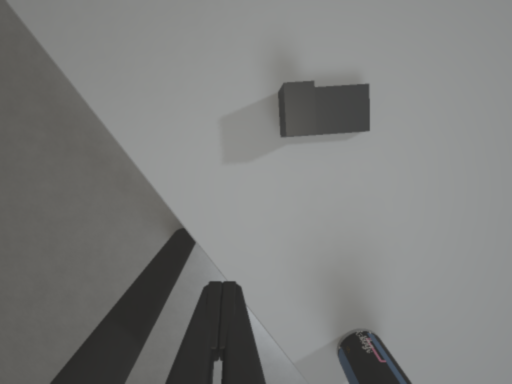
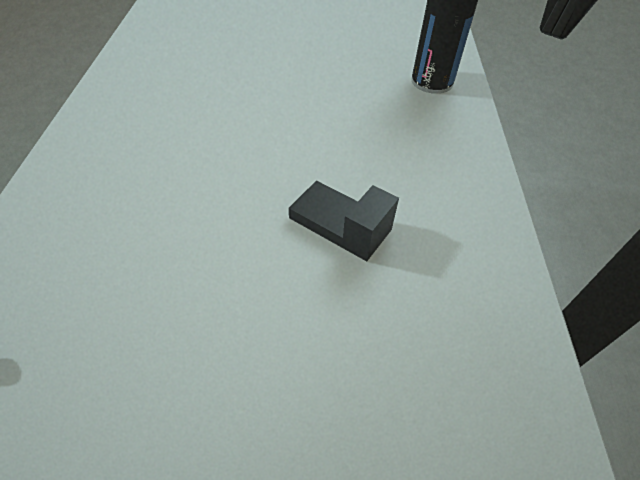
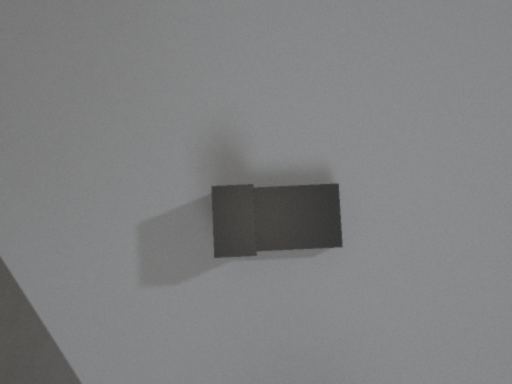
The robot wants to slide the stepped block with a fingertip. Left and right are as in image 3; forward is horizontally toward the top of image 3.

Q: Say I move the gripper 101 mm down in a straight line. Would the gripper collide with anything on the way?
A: No.
